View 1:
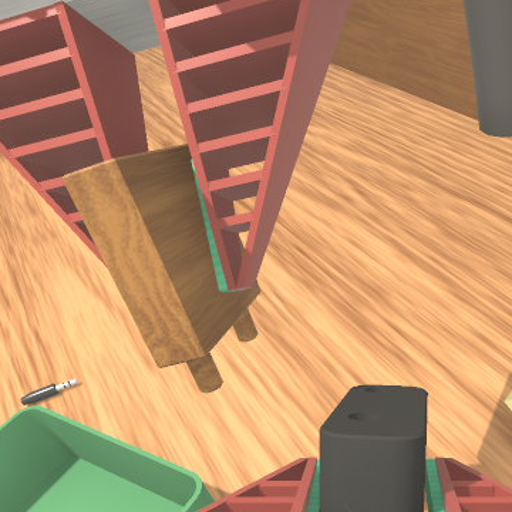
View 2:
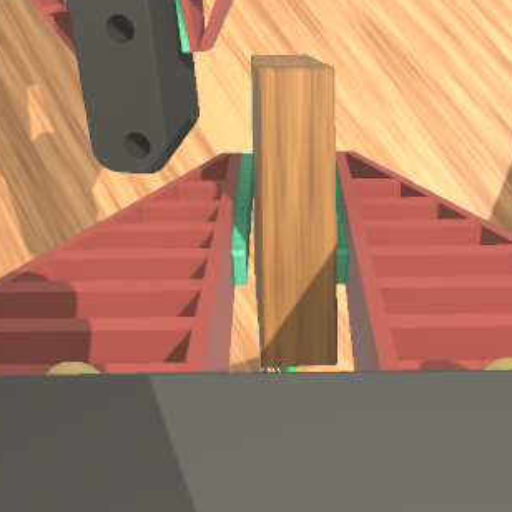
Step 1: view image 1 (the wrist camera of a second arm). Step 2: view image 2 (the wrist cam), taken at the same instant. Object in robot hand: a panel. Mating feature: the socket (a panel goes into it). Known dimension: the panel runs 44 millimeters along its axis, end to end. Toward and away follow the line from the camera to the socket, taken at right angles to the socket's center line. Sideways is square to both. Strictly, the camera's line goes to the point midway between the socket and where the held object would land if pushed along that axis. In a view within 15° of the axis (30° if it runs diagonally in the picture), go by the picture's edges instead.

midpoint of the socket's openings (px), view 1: (372, 401)
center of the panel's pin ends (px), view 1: (232, 361)
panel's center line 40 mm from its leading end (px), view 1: (151, 178)
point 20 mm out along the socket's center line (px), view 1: (374, 301)
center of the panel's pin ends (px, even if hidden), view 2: (277, 152)
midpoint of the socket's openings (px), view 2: (128, 89)
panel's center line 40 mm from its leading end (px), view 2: (295, 210)
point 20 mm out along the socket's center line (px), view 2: (83, 132)
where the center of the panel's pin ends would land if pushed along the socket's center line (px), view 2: (283, 138)
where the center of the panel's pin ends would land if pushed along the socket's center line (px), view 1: (233, 387)

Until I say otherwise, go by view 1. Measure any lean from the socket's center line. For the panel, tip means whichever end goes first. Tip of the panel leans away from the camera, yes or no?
Yes

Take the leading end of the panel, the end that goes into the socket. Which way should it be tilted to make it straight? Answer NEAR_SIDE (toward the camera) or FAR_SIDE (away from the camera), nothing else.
NEAR_SIDE

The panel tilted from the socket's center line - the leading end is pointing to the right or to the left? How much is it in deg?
right, 19°

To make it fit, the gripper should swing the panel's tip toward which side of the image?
Left

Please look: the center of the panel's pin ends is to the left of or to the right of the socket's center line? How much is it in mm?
left, 29 mm

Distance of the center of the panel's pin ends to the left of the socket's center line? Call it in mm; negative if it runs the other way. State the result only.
29

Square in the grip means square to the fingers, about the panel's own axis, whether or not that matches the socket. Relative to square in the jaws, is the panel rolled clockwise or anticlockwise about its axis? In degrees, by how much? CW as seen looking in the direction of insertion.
0°

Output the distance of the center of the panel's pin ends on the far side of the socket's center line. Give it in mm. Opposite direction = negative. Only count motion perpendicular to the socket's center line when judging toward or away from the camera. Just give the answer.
17

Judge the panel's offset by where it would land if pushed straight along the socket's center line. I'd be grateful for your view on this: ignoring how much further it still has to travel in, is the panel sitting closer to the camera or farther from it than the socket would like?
farther

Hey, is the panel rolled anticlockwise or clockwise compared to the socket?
clockwise
